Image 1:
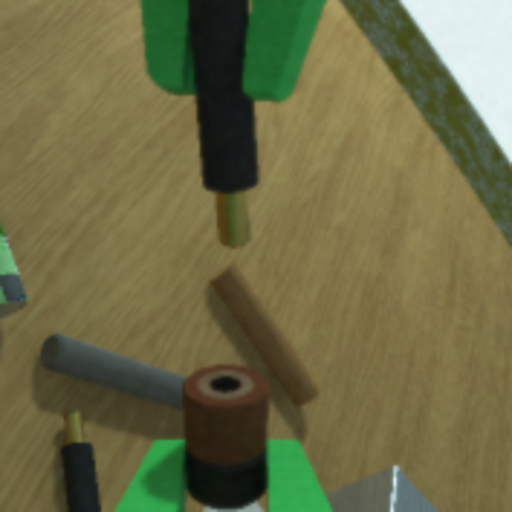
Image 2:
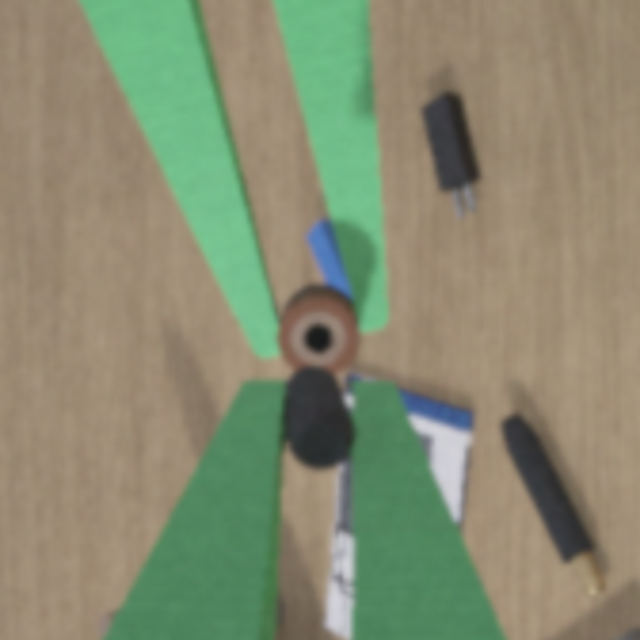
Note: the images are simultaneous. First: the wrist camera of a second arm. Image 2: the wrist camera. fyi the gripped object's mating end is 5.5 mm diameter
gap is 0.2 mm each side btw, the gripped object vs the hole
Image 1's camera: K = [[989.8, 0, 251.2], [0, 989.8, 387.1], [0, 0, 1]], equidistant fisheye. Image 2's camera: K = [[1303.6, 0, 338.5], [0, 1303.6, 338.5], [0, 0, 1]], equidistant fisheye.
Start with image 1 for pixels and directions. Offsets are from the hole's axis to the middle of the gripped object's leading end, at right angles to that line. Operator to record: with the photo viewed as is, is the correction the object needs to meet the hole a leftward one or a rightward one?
Leftward
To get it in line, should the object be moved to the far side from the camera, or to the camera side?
To the camera side, 3 mm.
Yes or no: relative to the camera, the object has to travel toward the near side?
Yes
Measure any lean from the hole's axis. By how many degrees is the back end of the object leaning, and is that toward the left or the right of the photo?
3°, toward the left.
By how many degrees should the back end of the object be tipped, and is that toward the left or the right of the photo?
3°, toward the right.
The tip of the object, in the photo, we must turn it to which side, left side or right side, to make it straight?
left
